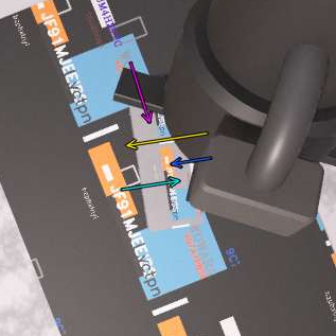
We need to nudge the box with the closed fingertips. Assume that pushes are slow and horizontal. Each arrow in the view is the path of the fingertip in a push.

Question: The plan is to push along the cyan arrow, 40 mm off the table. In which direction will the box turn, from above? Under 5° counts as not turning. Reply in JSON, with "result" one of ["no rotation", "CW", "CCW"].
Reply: {"result": "CCW"}
